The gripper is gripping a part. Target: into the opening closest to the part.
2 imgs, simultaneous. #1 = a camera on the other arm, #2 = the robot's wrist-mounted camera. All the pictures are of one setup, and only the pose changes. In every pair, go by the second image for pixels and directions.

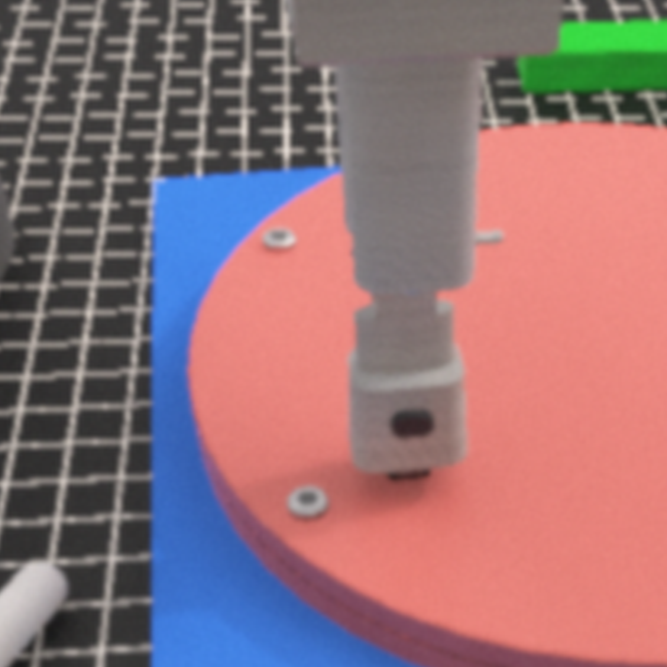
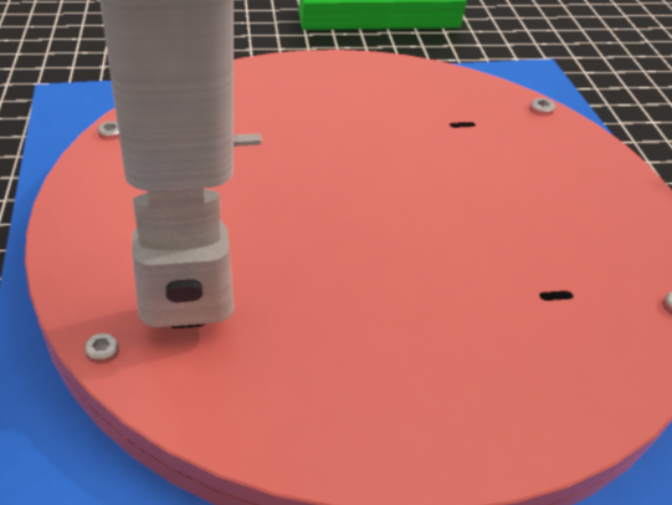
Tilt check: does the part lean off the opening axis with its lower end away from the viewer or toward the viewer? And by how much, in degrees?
0 degrees

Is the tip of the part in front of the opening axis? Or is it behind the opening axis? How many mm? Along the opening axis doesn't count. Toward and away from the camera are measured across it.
0.1 mm in front

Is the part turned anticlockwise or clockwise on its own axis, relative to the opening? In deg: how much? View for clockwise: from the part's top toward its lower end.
0 degrees
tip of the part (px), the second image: (187, 321)
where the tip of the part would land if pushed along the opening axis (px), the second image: (187, 323)
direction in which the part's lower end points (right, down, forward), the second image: [0.00, 0.65, 0.76]

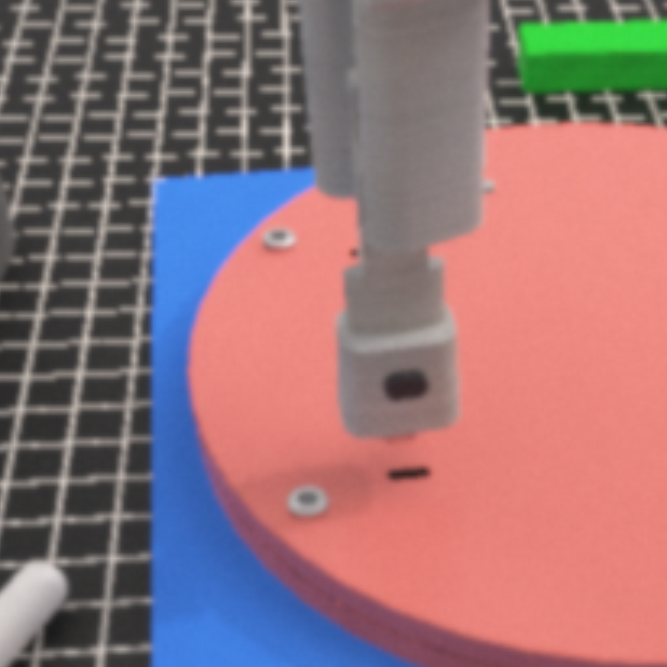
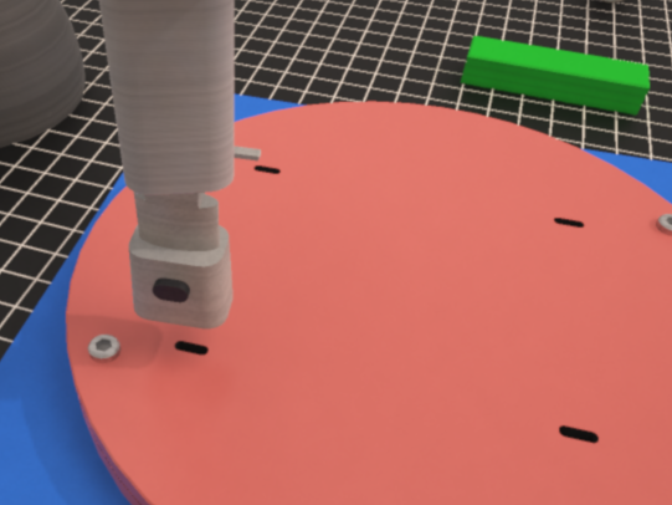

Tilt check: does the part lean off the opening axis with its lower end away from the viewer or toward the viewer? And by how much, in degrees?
0 degrees

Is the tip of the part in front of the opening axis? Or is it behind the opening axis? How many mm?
1.2 mm behind

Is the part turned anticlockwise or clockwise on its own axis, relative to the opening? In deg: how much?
4 degrees anticlockwise
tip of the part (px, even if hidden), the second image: (185, 321)
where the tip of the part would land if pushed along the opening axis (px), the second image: (186, 343)
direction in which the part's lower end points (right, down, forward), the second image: [-0.01, 0.66, 0.76]

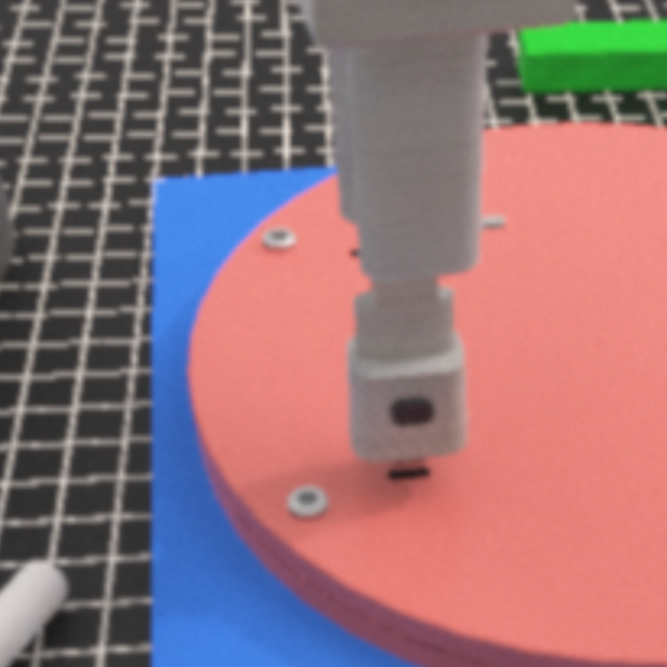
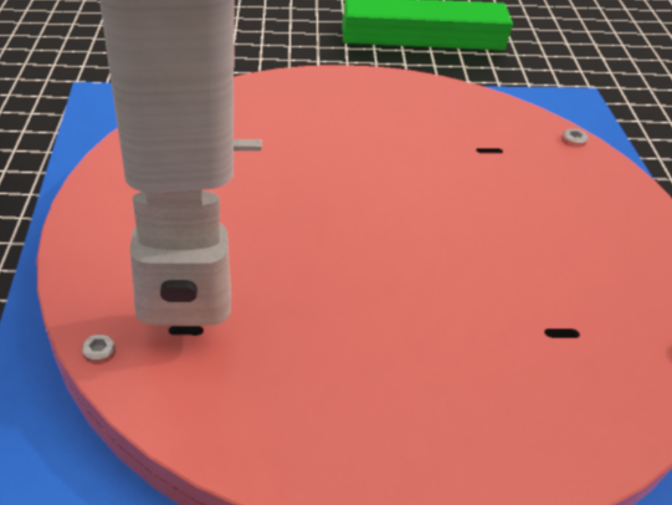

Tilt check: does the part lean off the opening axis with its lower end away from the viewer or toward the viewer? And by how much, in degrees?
0 degrees

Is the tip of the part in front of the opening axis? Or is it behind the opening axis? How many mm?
0.1 mm in front

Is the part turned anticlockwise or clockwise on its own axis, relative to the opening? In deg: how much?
0 degrees
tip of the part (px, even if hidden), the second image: (185, 321)
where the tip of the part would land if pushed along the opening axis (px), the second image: (185, 330)
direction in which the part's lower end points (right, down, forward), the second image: [-0.01, 0.65, 0.76]

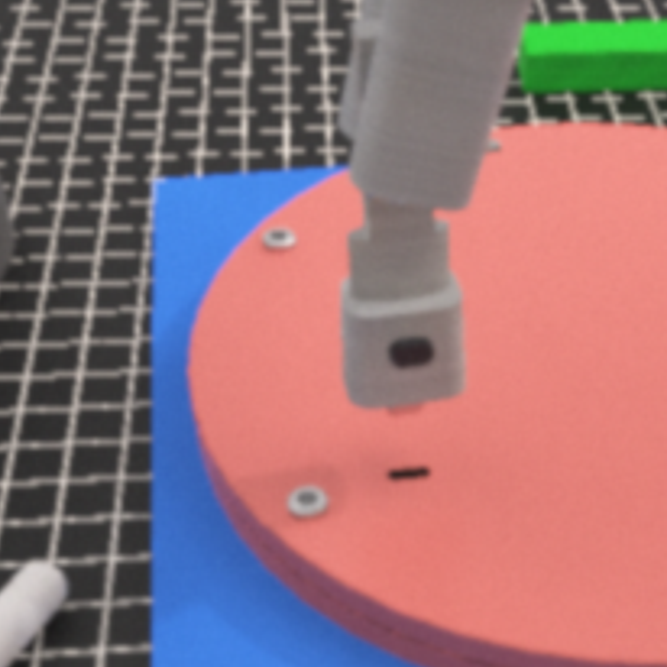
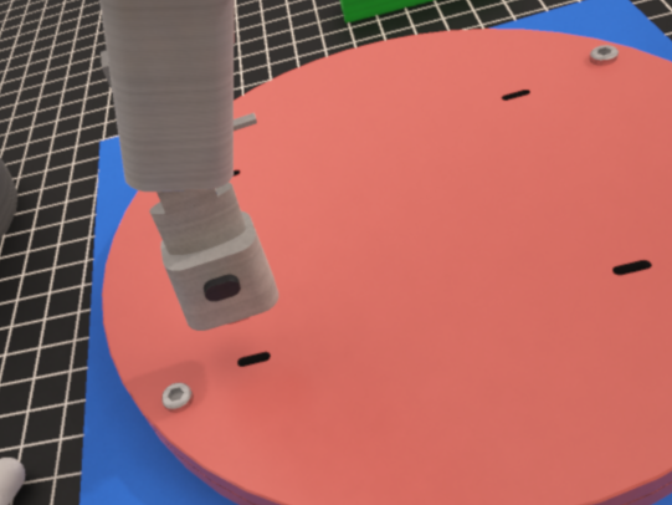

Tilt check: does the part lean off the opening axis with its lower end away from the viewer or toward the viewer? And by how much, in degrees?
1 degree toward

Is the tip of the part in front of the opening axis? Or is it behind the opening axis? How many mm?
1.7 mm behind

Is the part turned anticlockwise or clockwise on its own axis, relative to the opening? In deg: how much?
5 degrees anticlockwise
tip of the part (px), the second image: (238, 318)
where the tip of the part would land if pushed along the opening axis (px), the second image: (252, 353)
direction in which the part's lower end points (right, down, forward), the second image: [0.25, 0.63, 0.73]
